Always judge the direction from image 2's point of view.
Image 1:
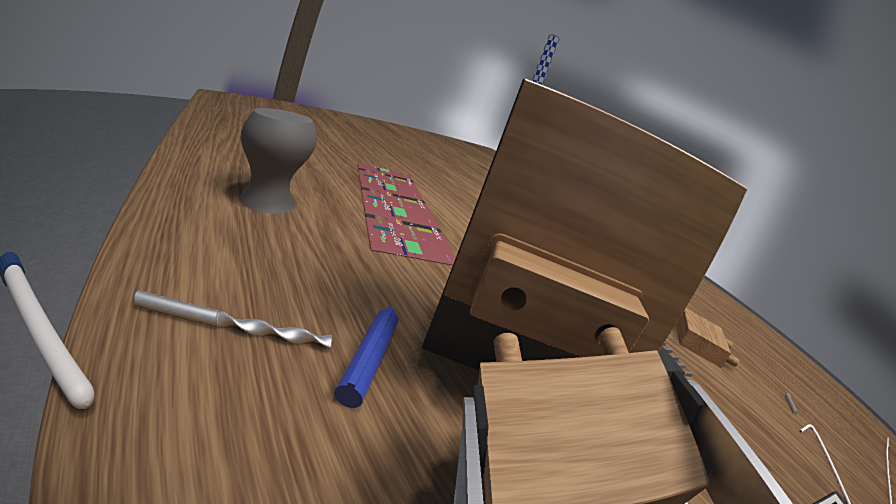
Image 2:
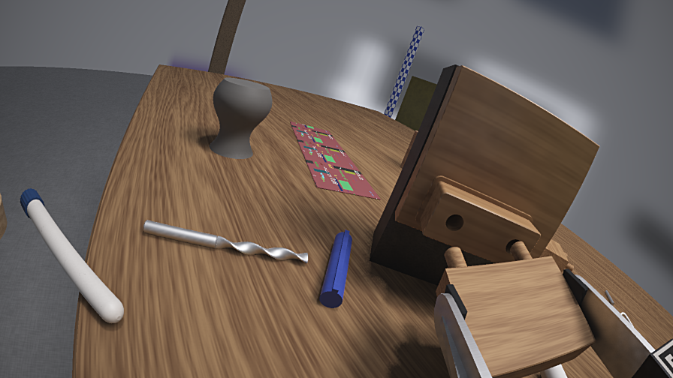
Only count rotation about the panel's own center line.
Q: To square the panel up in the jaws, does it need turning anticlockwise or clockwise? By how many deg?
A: 0°
